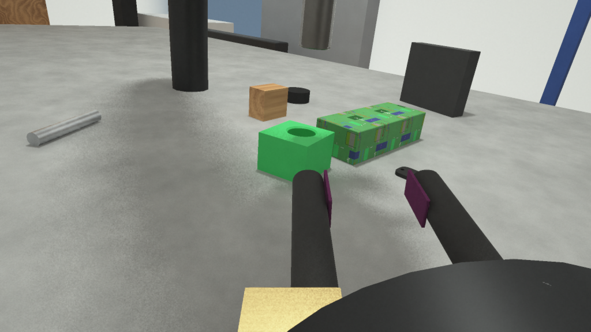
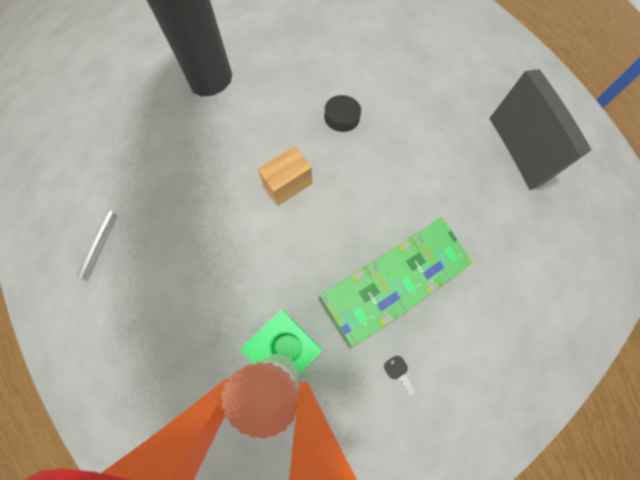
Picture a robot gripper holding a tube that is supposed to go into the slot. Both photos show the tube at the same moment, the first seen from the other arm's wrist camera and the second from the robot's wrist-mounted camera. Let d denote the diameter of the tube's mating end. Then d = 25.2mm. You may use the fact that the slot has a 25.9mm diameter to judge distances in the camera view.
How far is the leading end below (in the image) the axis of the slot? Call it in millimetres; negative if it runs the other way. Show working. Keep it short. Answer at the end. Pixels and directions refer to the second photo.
Leading end at (277, 373), slot at (285, 348)
Gap along the axis ≈ 73.8 mm
Pushed straight in, it lands at (286, 360)
Its miss has a component of 12.5 px toward the bottom of the picture
Scale that way ≈ 1.16 px/mm
Offset = 12.5 / 1.16 = 10.8 mm
=> +10.8

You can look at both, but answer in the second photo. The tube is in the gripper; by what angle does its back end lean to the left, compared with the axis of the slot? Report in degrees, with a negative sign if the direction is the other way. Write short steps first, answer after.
Leading end at (277, 373)
50 mm back along its center line: (266, 390)
If it were straight, that would be at (266, 388)
The difference has a component of 0.2 px to the right
At about 2.09 px/mm, that's 0.2 / 2.09 = 0.1 mm
Its back end leans asin(0.1 / 50) = 0° that way
=> 0

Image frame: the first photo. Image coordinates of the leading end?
(314, 47)

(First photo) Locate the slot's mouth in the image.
(301, 131)

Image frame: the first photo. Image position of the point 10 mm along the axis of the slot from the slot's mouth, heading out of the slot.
(302, 120)

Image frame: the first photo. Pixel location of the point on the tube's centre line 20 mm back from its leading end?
(317, 20)

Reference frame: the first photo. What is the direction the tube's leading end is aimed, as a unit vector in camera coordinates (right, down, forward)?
[-0.09, 0.90, 0.43]

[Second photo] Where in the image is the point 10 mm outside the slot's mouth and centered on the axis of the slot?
(284, 349)

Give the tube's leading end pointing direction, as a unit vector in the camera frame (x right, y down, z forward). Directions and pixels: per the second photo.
[0.00, 0.22, 0.98]

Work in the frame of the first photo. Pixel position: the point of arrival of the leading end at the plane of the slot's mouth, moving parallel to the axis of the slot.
(305, 135)

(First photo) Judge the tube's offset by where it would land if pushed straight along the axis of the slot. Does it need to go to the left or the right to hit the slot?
left

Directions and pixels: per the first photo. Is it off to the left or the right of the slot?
right
